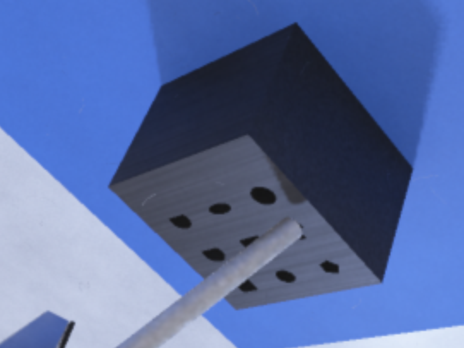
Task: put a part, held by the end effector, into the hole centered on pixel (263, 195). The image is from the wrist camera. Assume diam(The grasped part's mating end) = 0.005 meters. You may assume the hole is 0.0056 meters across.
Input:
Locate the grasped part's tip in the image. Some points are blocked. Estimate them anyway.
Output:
(294, 226)

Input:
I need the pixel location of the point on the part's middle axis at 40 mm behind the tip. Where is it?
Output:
(143, 342)

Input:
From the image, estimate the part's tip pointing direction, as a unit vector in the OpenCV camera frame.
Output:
[0.76, -0.54, 0.37]

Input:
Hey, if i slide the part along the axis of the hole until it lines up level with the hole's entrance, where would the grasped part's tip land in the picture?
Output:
(299, 212)

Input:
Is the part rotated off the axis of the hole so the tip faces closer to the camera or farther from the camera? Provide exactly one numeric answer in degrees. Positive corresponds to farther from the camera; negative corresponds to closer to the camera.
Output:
-4

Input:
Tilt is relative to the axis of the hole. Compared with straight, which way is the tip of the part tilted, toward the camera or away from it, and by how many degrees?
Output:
Toward the camera, 4°

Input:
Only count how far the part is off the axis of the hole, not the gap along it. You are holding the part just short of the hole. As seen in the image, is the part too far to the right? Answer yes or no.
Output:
Yes

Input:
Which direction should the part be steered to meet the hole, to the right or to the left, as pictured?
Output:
It should be steered to the left.

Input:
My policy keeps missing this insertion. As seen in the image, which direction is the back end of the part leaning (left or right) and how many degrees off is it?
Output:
Left, 28 degrees

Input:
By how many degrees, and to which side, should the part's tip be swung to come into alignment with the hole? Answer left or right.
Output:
28 degrees, left

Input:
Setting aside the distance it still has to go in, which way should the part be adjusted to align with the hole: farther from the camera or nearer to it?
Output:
Nearer
